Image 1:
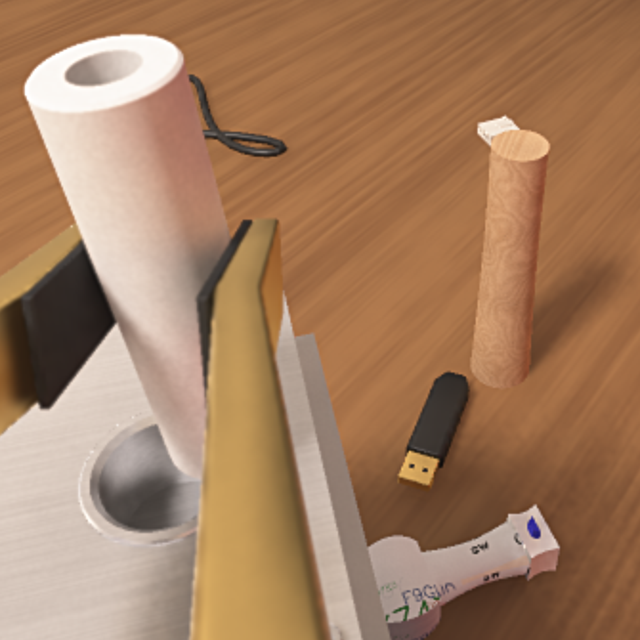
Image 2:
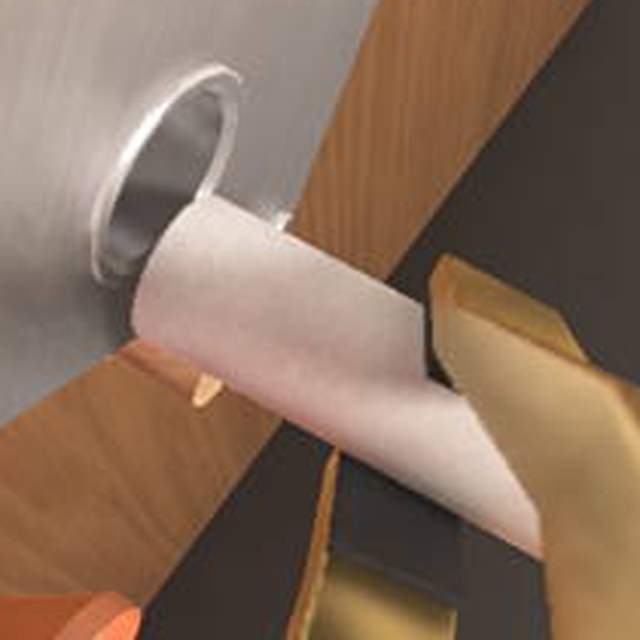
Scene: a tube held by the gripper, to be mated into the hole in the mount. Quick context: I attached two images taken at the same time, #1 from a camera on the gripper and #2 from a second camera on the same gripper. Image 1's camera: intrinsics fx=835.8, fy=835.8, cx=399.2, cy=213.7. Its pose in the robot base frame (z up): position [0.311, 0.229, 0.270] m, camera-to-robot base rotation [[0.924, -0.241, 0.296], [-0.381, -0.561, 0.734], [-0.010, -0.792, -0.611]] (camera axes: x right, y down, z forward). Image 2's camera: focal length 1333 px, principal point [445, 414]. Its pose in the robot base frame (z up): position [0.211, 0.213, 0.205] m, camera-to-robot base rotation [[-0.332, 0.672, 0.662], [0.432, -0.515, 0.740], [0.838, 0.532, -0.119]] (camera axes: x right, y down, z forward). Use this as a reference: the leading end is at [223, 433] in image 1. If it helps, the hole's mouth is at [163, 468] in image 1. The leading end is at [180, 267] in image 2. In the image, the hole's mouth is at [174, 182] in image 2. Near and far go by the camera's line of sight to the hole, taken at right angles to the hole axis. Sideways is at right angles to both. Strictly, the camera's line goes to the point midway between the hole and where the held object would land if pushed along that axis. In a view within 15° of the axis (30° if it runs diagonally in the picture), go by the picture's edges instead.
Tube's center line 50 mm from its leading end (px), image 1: [150, 211]
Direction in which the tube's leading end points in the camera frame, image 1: [0.08, 0.79, 0.61]
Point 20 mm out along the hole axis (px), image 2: [316, 271]
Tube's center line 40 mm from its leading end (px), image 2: [465, 422]
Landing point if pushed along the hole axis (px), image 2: [158, 253]
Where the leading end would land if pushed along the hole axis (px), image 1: [226, 444]
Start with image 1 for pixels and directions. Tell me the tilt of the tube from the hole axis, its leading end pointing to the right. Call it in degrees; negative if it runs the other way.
4
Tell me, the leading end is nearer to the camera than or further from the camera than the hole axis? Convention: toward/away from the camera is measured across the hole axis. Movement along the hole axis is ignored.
Further
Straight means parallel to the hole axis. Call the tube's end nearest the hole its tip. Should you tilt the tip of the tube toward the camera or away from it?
away
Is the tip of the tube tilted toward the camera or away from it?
toward
